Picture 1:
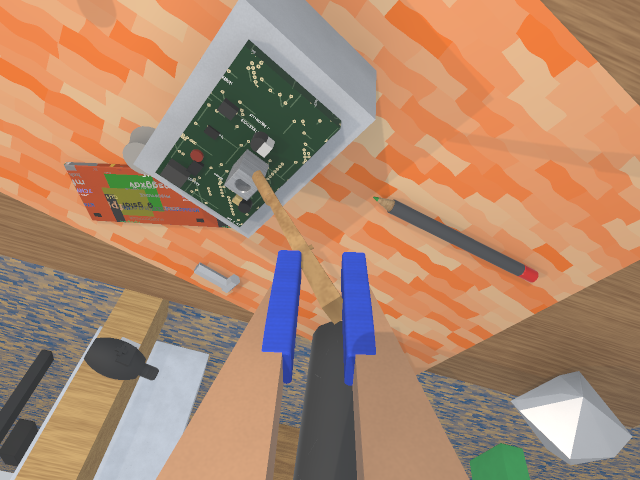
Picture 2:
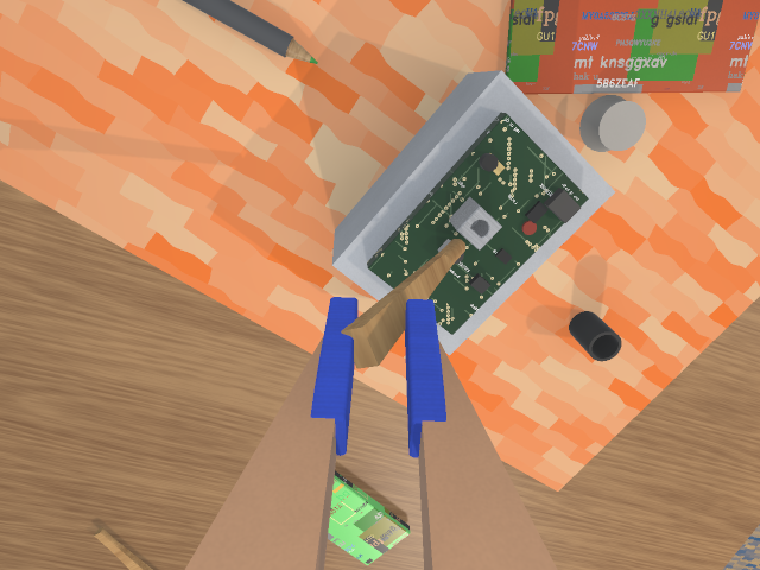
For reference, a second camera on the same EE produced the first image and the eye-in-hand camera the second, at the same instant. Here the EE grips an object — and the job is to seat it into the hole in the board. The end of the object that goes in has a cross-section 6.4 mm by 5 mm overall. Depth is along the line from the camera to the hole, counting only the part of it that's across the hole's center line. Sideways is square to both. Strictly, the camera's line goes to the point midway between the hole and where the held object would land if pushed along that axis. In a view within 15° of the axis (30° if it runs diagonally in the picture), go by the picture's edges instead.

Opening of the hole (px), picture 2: (480, 228)
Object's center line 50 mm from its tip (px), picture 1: (301, 249)
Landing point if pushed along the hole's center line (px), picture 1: (259, 174)
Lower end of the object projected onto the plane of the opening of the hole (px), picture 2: (456, 245)
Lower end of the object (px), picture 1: (259, 176)
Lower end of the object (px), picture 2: (457, 246)
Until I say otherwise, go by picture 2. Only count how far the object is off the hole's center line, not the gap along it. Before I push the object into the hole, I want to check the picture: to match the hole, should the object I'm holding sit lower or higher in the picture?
higher
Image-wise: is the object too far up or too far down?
Too far down
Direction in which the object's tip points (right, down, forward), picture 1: [-0.40, -0.61, 0.69]
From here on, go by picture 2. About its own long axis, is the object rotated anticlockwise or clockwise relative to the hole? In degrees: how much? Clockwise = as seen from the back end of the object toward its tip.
Clockwise, 26 deg
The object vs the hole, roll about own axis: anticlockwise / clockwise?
Clockwise
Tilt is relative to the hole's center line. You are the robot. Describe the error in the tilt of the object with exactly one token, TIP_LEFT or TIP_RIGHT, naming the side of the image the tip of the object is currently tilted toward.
TIP_RIGHT
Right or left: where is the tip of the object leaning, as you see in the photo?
right
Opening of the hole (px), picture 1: (242, 185)
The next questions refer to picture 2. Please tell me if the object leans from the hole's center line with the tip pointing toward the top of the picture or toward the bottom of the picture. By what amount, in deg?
Up, 2 deg
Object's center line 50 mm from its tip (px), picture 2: (406, 300)
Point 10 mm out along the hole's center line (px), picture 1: (237, 199)
